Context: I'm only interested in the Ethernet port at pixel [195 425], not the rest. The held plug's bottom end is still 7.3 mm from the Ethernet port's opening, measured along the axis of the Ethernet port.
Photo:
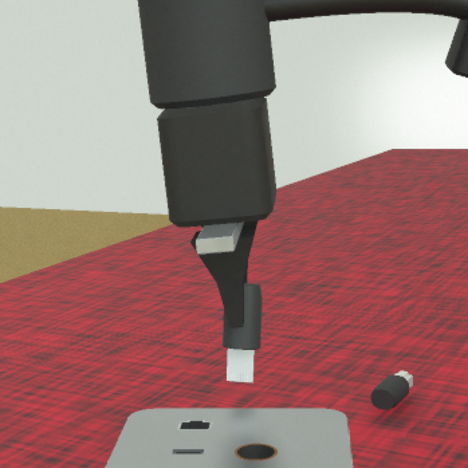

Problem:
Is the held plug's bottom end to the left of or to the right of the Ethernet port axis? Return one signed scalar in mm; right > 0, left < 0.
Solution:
20.5
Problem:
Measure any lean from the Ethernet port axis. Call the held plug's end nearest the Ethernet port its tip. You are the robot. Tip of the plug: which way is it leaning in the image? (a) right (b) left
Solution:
b
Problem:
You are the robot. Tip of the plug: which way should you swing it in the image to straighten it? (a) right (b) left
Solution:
a
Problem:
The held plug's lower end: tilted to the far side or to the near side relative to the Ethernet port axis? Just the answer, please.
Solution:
near side
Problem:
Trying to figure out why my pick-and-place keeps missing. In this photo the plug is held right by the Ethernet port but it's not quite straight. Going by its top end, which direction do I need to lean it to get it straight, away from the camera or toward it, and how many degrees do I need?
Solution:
Toward the camera, 8°
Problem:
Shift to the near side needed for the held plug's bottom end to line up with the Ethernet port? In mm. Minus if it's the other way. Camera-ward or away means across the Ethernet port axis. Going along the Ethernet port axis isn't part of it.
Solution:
32.7
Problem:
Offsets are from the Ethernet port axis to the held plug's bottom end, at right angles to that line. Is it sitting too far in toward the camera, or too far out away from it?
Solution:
Too far out away from it
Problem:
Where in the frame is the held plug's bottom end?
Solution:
[239, 380]
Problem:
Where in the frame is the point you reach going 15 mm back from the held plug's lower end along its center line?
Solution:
[241, 347]
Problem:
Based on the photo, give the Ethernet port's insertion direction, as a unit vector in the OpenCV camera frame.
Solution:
[0.07, 0.99, 0.12]
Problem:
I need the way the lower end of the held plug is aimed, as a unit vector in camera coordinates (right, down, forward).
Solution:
[-0.04, 1.00, -0.01]
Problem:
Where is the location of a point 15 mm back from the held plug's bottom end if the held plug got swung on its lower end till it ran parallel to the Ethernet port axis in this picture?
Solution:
[238, 348]
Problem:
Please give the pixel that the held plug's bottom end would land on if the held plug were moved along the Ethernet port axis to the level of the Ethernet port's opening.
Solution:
[240, 396]
